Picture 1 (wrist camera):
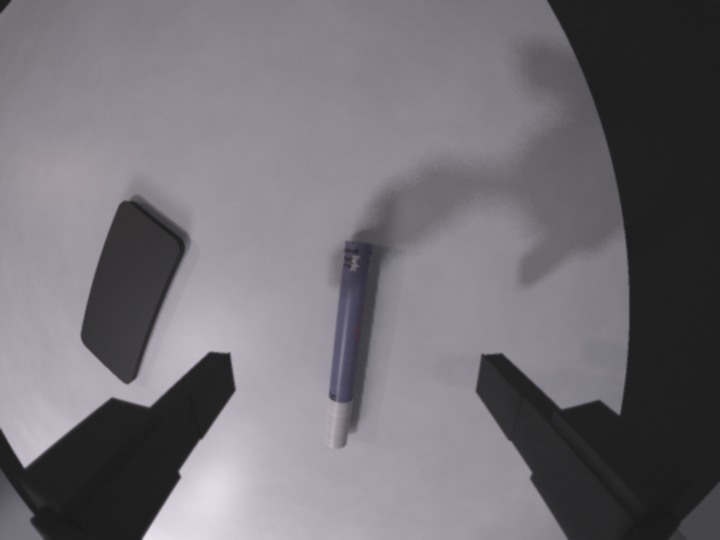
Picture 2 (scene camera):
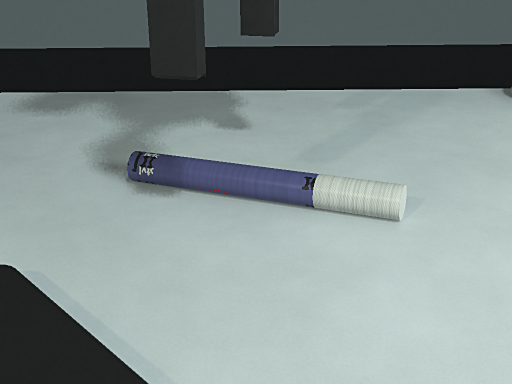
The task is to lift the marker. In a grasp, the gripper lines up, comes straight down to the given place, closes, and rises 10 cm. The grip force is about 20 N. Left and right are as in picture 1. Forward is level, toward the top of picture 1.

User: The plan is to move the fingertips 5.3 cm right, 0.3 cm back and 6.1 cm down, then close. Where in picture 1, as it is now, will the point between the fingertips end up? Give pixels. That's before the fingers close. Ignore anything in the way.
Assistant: (441, 333)

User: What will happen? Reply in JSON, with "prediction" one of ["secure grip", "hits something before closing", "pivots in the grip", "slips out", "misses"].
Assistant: {"prediction": "hits something before closing"}
